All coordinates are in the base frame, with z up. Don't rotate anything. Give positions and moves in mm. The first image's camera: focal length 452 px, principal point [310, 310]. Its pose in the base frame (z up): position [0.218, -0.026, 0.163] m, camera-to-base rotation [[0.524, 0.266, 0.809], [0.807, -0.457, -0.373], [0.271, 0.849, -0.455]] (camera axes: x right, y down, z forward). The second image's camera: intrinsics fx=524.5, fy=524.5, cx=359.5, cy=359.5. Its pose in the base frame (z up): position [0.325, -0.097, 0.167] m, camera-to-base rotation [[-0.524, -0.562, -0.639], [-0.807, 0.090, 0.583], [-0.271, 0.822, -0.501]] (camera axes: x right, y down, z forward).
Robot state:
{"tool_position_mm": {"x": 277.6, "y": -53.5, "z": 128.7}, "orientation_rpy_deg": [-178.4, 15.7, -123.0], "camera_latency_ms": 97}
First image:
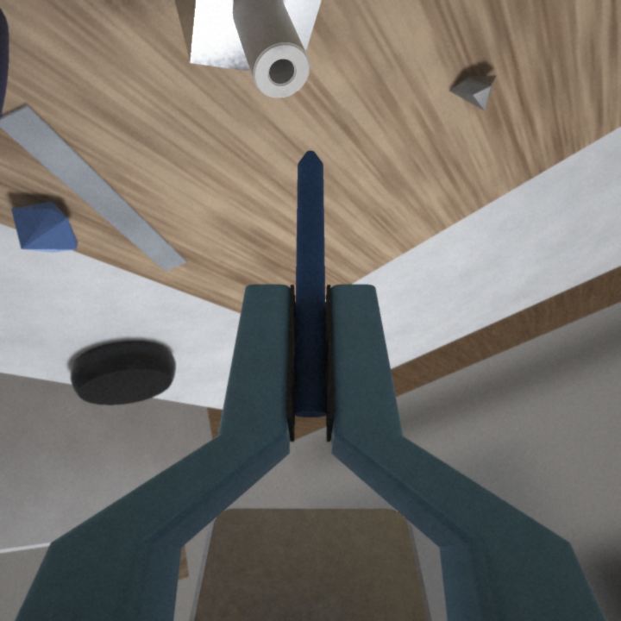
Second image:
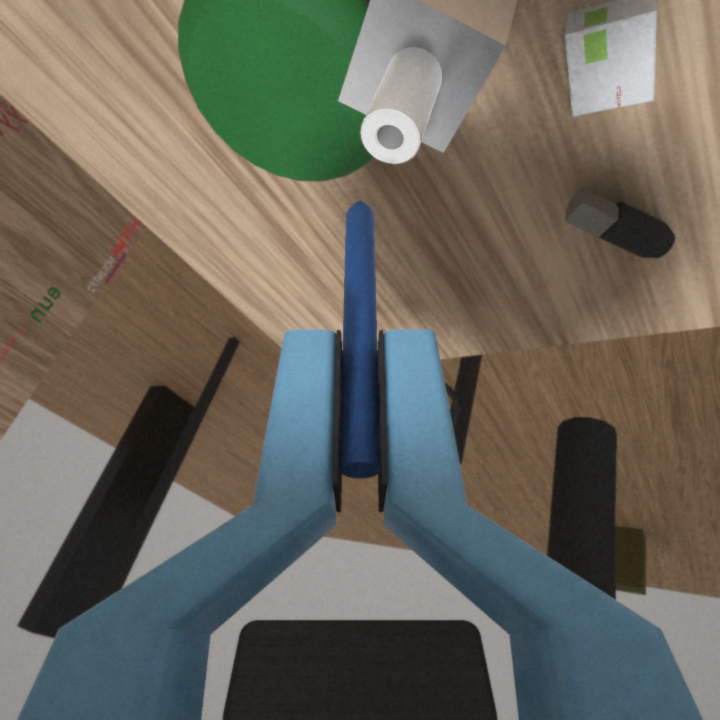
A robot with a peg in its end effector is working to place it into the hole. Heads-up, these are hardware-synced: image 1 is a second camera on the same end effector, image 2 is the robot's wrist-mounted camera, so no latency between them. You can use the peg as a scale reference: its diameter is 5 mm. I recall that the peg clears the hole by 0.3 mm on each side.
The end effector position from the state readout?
{"x": 277.6, "y": -53.5, "z": 128.7}

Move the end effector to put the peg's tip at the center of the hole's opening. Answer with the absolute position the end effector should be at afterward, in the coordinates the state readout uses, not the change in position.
{"x": 275.8, "y": -52.2, "z": 106.1}
